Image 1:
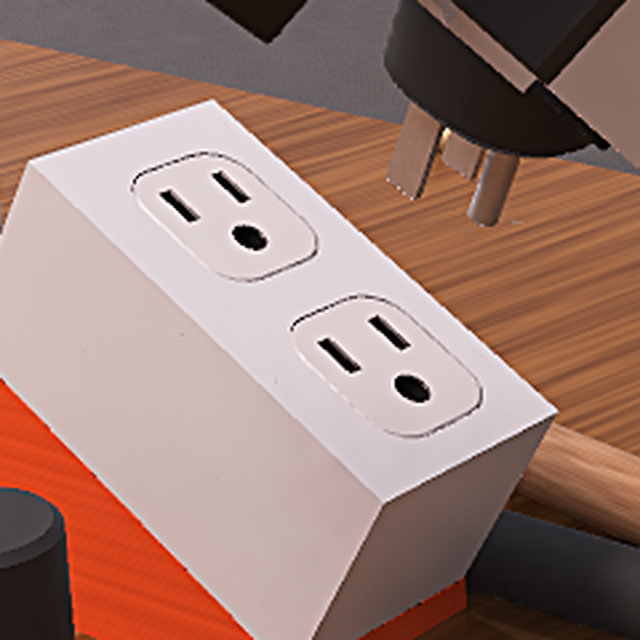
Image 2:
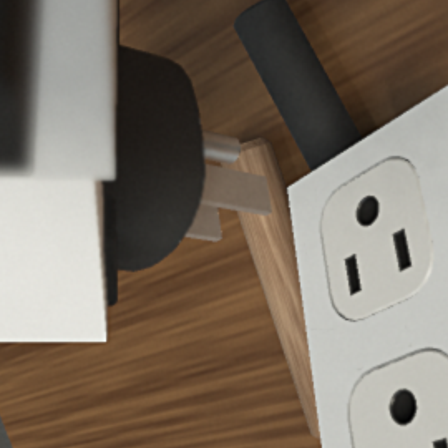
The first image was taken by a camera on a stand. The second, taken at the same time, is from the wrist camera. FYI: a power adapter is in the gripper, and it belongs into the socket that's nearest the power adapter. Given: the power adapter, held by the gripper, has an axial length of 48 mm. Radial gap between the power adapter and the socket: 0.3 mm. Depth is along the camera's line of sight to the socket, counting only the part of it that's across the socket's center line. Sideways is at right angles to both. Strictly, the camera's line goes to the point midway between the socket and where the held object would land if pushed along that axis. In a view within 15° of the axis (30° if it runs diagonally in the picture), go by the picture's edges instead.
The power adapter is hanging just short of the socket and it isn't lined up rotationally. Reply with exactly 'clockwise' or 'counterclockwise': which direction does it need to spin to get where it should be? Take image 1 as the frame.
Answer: counterclockwise
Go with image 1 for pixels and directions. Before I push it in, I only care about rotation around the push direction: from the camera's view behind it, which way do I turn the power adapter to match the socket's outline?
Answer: Counterclockwise
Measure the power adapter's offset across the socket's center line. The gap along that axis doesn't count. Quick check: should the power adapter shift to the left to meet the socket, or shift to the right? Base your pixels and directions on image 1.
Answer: It should shift to the right.
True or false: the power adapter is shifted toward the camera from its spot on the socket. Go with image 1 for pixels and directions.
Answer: True
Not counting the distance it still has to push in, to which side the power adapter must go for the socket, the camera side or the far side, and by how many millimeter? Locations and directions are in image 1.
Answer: To the far side, 4 mm.
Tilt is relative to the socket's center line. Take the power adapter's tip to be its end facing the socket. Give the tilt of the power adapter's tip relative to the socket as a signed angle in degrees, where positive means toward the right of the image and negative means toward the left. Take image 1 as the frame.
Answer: +6°
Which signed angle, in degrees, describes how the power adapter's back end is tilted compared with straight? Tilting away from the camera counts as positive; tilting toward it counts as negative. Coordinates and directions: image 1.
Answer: +2°
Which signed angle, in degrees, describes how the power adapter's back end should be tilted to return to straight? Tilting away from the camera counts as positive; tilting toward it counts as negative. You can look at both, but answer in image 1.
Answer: -2°
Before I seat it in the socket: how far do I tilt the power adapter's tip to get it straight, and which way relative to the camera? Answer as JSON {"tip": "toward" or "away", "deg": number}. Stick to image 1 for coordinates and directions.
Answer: {"tip": "away", "deg": 2}
